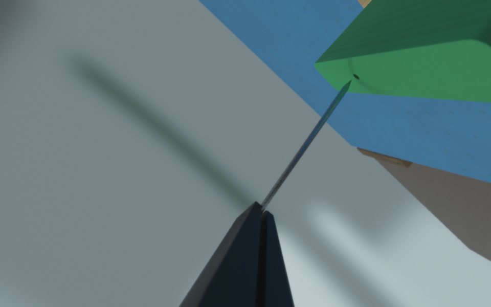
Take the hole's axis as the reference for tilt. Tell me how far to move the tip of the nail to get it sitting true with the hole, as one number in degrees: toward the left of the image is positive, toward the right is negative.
-8°
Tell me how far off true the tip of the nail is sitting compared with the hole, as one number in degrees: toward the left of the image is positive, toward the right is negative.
8°
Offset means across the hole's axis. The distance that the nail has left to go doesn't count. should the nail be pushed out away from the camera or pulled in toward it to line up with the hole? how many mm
pulled in toward the camera, 2.3 mm
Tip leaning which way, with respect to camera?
Away from the camera.
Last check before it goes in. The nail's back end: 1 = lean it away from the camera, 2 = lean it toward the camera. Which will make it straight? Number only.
1
